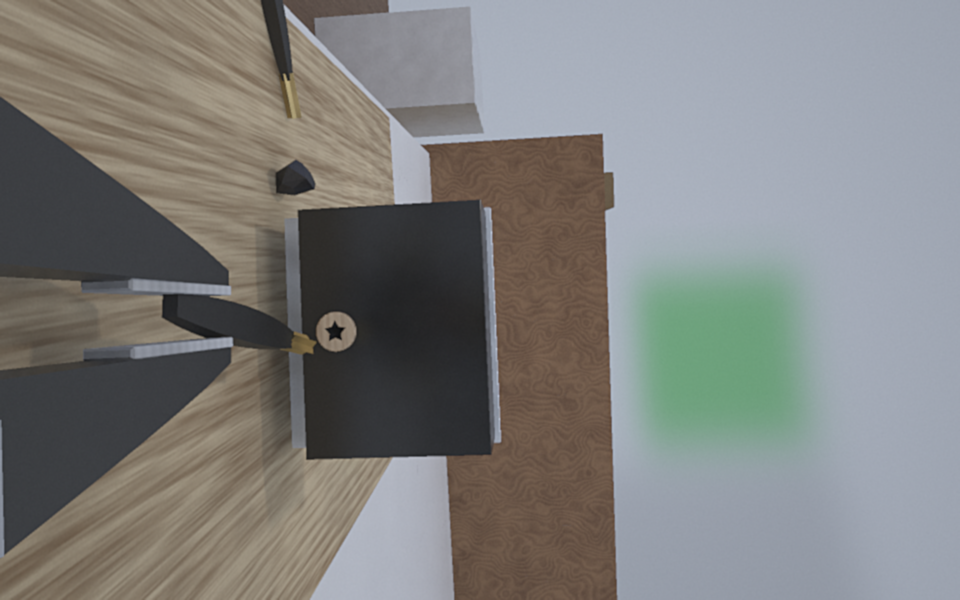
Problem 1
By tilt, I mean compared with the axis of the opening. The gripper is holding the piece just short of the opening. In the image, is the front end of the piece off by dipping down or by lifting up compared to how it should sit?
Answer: down

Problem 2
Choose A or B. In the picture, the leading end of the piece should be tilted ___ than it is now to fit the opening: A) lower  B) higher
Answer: B

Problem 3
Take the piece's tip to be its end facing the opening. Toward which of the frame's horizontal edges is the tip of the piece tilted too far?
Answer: Toward the bottom edge

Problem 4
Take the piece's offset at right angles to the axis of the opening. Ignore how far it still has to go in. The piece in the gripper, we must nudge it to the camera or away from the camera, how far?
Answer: To the camera, 2.5 mm.

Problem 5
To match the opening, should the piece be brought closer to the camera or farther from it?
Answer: Closer

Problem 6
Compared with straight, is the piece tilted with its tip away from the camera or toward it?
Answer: It's tilted with its tip away from the camera.

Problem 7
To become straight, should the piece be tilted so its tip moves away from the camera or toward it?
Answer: It should be tilted so its tip moves toward the camera.

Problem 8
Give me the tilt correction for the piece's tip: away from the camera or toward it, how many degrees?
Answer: Toward the camera, 1.7°

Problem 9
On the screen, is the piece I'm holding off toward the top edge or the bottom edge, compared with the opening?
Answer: bottom

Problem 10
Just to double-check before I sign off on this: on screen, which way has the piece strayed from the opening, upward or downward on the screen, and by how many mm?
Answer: Downward, 3.8 mm
